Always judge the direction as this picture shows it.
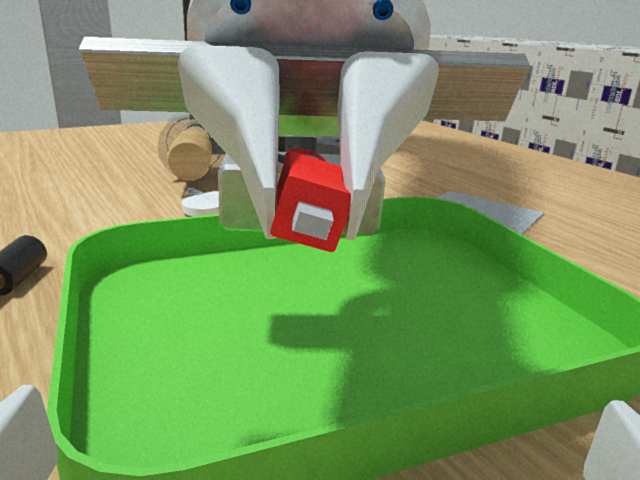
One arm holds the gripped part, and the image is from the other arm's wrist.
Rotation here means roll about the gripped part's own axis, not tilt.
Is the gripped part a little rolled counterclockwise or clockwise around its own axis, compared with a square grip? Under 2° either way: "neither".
Clockwise
